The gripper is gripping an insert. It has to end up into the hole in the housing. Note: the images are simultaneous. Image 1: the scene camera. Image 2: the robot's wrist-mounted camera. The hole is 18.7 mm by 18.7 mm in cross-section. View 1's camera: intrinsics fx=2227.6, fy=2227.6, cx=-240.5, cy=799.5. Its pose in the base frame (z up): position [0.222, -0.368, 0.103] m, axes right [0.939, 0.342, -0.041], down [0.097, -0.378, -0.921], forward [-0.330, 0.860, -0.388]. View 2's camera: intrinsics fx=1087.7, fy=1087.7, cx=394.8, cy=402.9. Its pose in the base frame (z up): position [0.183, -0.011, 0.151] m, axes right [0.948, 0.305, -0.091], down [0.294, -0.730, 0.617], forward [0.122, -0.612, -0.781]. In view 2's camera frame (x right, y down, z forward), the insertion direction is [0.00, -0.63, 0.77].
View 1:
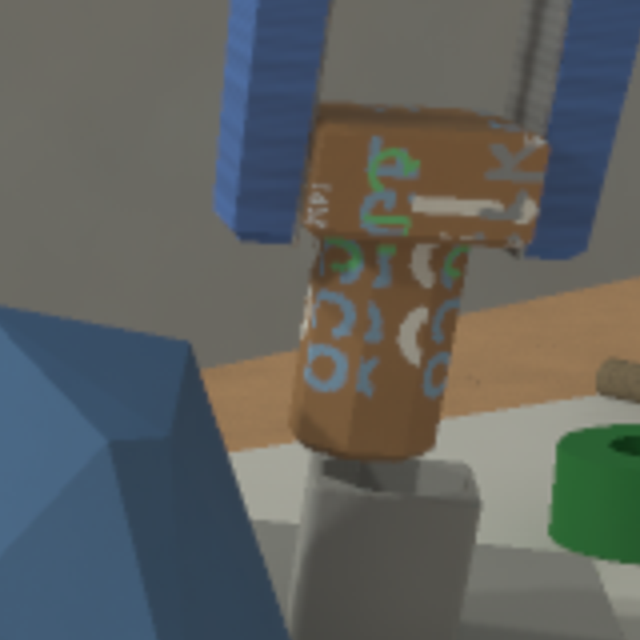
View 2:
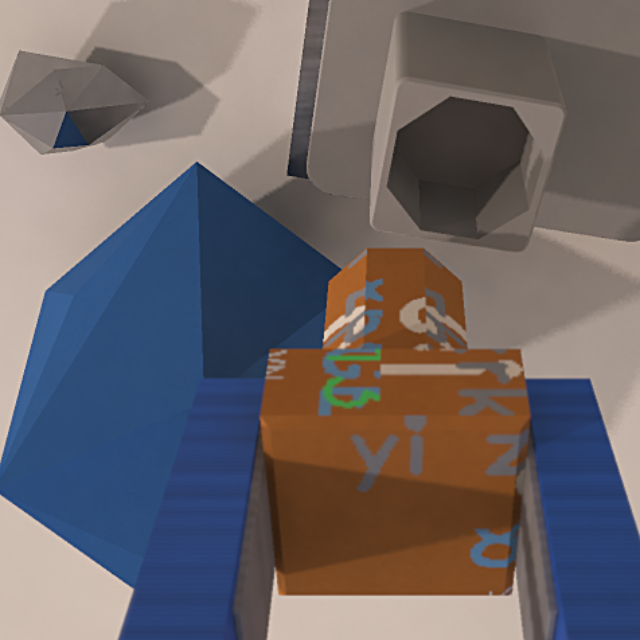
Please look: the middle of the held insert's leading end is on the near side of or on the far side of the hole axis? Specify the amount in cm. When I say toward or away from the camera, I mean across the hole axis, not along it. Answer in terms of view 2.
1.39 cm to the far side

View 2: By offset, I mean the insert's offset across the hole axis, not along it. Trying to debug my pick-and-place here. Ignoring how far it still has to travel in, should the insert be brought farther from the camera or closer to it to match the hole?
Closer
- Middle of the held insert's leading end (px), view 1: x=358, y=446

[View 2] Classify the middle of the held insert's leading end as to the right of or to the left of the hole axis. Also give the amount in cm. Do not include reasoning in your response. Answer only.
0.96 cm left

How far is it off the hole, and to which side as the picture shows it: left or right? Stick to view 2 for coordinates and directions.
9.6 mm to the left
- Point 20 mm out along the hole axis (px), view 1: x=419, y=323
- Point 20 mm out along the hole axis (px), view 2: x=473, y=254
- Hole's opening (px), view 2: x=465, y=171
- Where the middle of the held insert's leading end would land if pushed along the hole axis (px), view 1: x=349, y=501
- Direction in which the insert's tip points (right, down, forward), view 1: [-0.05, 0.91, 0.41]
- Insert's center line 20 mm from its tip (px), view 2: x=395, y=396
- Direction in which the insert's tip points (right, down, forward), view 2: [0.00, -0.63, 0.77]
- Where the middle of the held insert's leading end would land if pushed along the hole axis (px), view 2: x=395, y=269
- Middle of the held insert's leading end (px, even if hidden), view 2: x=395, y=299
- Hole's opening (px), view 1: x=393, y=474
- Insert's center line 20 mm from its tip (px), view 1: x=384, y=285
